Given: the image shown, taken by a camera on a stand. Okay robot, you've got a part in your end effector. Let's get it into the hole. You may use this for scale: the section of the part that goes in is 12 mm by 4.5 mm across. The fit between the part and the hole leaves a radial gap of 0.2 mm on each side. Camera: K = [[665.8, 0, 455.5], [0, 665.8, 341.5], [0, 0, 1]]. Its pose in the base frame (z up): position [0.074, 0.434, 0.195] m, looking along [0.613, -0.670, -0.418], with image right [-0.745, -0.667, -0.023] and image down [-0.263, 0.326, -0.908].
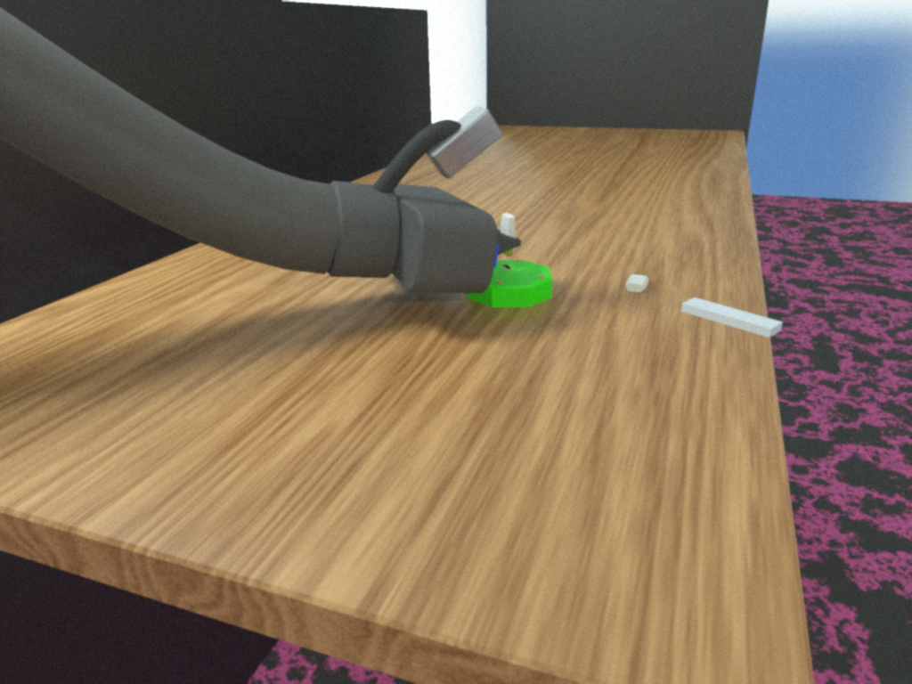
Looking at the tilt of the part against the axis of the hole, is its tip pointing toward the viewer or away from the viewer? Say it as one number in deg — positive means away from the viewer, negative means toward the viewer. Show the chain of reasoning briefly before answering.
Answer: If it were straight, the part would be seen about 73° from end-on
It's seen about 70° from end-on
Its top leans 73 - 70 = 3° toward the viewer, so its tip points away from the viewer
Answer: 3

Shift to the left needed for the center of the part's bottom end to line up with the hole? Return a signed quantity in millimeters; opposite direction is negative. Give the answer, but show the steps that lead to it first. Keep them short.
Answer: Tip at (507, 254), hole at (506, 266)
Gap along the axis ≈ 10.2 mm
Pushed straight in, it lands at (506, 266)
Its miss has a component of 0.3 px to the right
Scale that way ≈ 1.19 px/mm
Offset = 0.3 / 1.19 = 0.3 mm
Answer: 0.3

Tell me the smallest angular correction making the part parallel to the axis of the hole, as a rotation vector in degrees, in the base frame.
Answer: [1, 2, 0]

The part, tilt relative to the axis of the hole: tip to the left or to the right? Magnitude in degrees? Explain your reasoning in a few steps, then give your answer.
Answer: Tip at (507, 254)
30 mm back along its center line: (508, 219)
If it were straight, that would be at (507, 219)
The difference has a component of 0.8 px to the right
At about 1.23 px/mm, that's 0.8 / 1.23 = 0.7 mm
Its top leans asin(0.7 / 30) = 1° that way, so its tip points to the left
Answer: 1 degree left

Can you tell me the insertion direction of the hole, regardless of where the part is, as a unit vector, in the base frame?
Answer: [0.00, 0.00, -1.00]

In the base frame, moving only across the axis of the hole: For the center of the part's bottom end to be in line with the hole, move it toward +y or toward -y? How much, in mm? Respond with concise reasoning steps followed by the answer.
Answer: Move to the right ≈ -0.2 mm, along [-0.79, -0.61, 0.00]
Move away from the viewer ≈ -1.4 mm, along [0.61, -0.79, 0.00]
y: -0.2 × -0.61 + -1.4 × -0.79 = 1.2 mm
Answer: 1.2 mm +y

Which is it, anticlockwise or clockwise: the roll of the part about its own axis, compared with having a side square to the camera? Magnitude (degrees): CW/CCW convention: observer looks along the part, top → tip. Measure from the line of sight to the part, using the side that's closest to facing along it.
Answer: Can't tell exactly from this view: probably between 8 degrees anticlockwise and 41 degrees anticlockwise. I'd look again from closer, or from another side.

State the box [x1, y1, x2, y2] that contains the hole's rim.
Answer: [501, 264, 512, 269]
